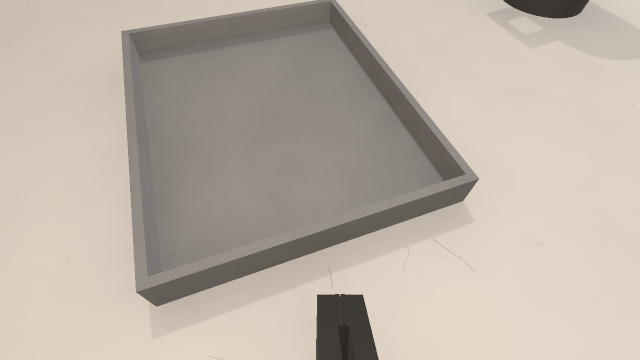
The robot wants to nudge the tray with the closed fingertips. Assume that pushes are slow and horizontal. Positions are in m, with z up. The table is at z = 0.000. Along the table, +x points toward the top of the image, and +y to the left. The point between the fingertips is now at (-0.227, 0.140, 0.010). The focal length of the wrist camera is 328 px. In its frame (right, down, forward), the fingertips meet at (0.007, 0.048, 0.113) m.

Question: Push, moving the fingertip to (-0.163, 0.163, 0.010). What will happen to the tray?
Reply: It slides along with almost no turn.

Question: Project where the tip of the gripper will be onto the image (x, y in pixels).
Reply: (284, 171)

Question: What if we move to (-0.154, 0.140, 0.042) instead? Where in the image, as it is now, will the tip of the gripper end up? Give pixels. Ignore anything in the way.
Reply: (338, 105)

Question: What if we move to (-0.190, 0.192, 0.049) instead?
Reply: (176, 165)
